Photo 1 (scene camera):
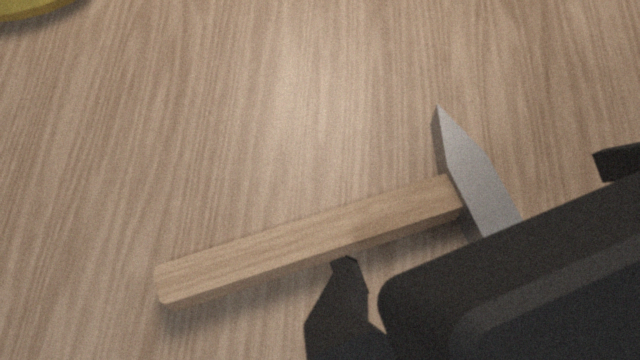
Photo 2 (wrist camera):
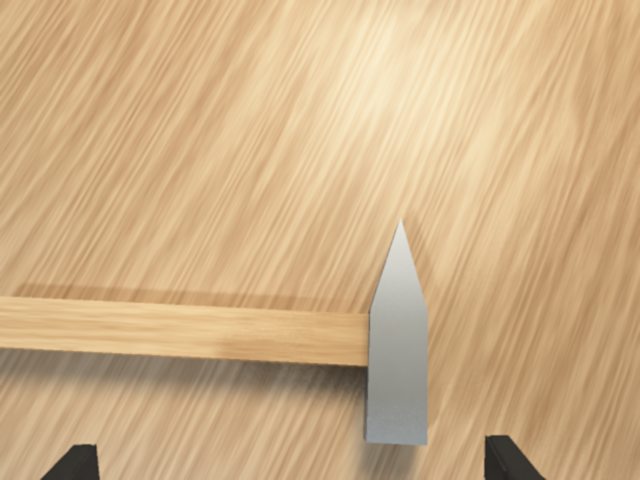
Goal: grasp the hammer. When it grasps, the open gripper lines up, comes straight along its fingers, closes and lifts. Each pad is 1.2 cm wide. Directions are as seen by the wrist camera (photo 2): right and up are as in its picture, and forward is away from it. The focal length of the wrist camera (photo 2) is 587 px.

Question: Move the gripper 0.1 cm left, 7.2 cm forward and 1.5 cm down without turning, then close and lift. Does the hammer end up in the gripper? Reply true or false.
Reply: false

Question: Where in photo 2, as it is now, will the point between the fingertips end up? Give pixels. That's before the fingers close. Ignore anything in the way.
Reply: (297, 429)

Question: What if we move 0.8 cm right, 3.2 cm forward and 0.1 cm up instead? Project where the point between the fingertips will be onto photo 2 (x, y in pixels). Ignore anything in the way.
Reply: (319, 420)

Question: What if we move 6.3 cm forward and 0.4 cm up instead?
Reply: (299, 386)
